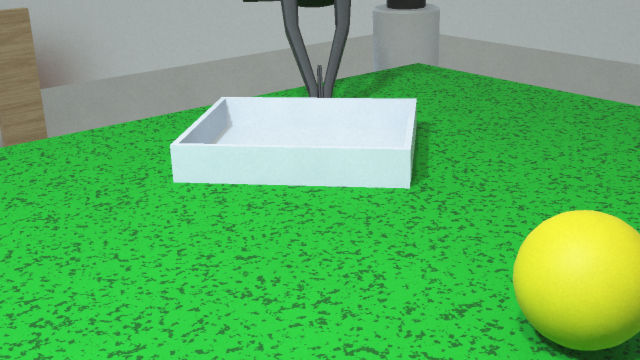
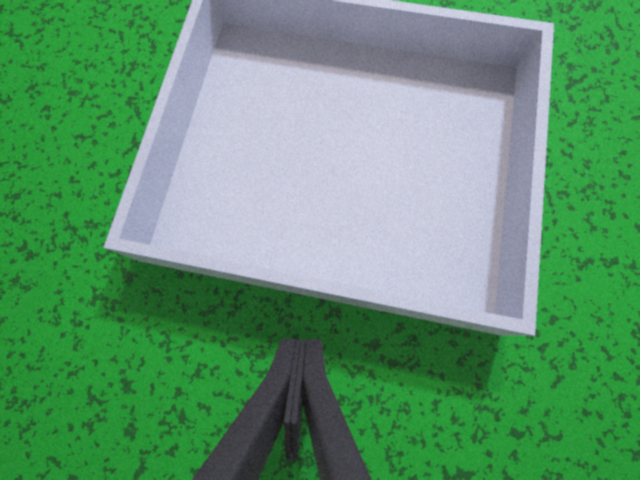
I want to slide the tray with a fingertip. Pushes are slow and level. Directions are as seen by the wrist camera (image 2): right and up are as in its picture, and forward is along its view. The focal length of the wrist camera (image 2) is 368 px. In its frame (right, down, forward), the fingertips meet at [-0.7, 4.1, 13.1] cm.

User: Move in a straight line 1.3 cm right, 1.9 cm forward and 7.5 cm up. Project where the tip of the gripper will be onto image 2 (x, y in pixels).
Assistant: [336, 156]

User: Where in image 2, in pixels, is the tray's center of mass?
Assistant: [342, 150]

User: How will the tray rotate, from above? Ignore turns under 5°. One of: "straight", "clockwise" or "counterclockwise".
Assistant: straight
